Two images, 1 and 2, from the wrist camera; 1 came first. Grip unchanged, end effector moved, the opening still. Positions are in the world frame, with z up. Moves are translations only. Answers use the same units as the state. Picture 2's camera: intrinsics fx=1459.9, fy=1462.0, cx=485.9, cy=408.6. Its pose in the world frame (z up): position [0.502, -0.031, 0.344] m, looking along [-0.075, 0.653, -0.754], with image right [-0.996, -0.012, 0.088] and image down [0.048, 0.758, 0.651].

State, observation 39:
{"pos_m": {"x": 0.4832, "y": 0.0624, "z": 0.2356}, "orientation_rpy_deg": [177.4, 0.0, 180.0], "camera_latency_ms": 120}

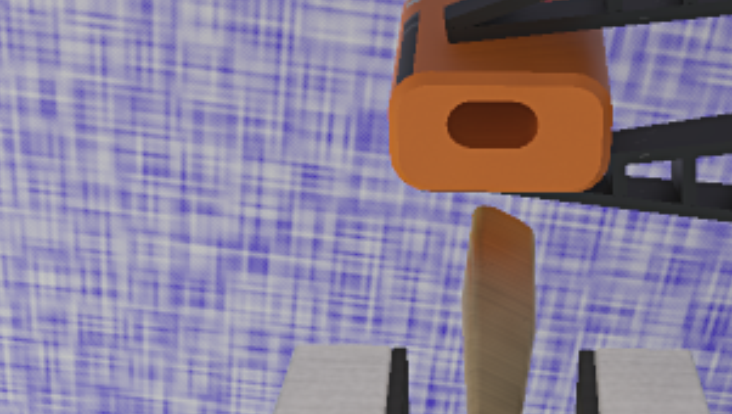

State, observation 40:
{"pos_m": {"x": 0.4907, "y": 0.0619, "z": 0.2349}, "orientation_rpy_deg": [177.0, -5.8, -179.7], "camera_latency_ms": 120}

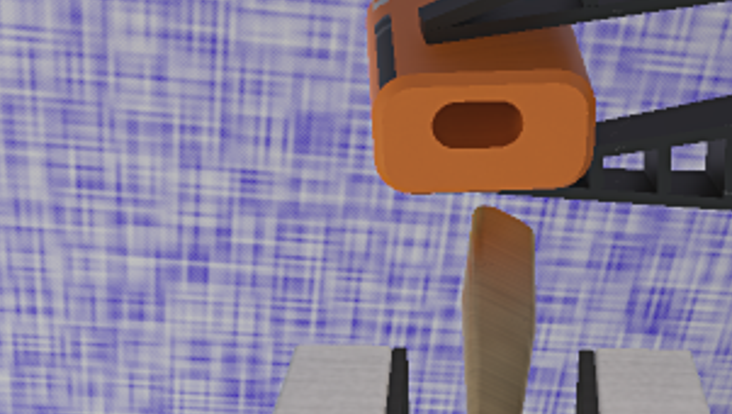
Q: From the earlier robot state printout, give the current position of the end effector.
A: {"x": 0.4907, "y": 0.0619, "z": 0.2349}
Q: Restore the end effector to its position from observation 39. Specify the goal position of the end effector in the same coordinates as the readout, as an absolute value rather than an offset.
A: {"x": 0.4832, "y": 0.0624, "z": 0.2356}
